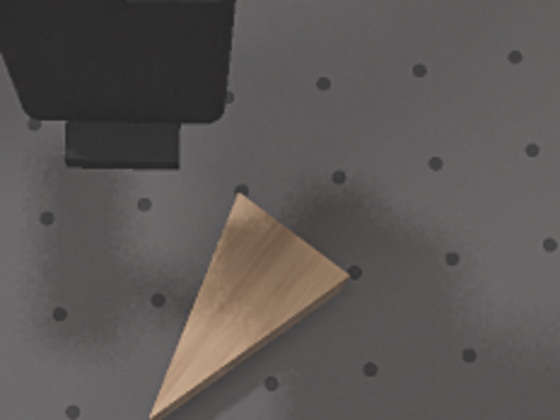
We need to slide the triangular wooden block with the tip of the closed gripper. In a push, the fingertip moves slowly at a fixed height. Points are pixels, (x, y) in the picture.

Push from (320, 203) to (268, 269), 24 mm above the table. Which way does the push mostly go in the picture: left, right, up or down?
down

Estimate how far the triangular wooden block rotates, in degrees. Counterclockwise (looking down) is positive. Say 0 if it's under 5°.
0
